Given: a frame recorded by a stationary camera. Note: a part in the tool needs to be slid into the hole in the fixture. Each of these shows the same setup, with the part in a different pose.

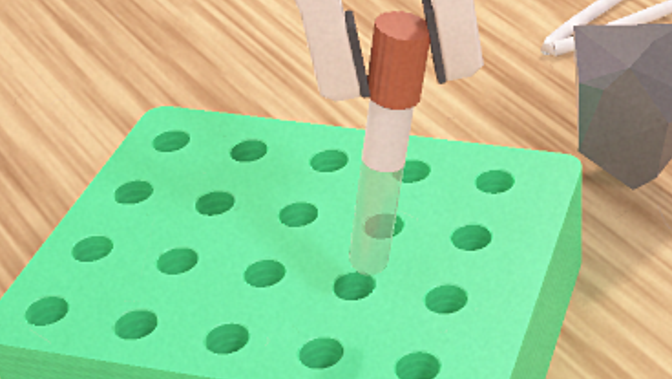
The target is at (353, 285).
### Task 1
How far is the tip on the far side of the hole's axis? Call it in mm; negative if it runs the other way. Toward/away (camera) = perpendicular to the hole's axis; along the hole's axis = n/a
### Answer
-9
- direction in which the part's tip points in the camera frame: [-0.21, 0.73, 0.65]

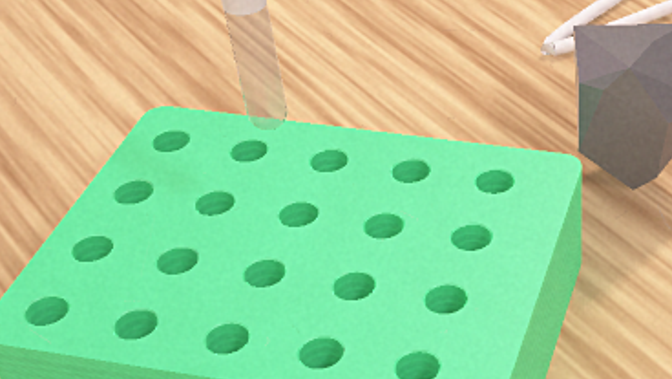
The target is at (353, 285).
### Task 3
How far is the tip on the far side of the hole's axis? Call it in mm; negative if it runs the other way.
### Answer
14
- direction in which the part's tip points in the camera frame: [0.02, 0.71, 0.70]

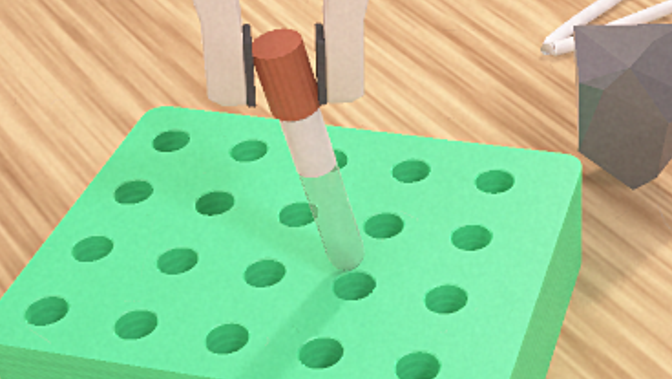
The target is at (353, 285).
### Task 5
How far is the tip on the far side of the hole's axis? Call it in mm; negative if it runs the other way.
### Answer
5
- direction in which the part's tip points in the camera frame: [0.14, 0.69, 0.71]

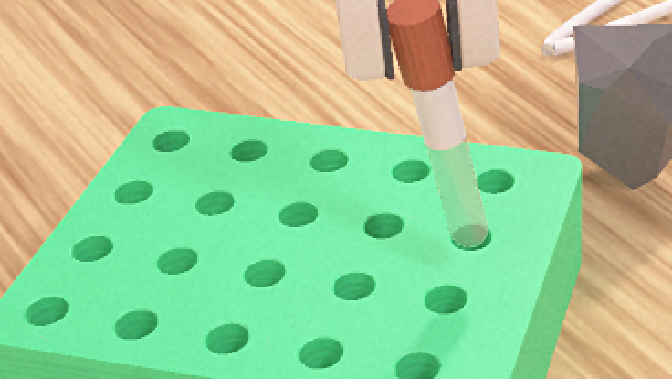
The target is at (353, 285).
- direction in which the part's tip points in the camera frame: [0.15, 0.69, 0.71]

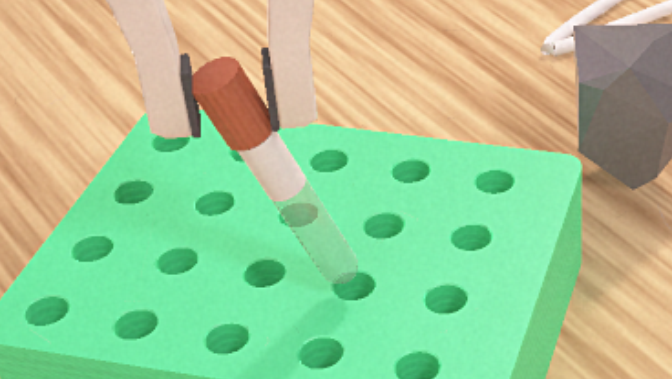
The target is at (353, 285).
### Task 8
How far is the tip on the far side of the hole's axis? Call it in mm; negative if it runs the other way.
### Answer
-1
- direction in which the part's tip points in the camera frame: [0.31, 0.61, 0.72]
